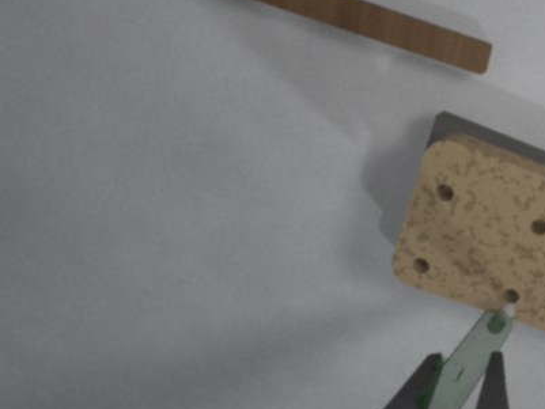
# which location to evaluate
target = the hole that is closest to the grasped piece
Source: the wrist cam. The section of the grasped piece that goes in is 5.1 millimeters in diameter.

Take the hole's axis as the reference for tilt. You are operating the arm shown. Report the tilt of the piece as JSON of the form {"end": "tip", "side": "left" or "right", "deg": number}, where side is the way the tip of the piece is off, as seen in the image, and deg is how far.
{"end": "tip", "side": "right", "deg": 14}

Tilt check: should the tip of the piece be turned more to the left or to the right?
left

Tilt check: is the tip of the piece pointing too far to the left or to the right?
right

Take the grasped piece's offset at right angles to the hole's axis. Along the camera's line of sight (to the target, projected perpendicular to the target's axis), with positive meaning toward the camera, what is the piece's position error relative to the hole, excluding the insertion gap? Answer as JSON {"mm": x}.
{"mm": -1.6}
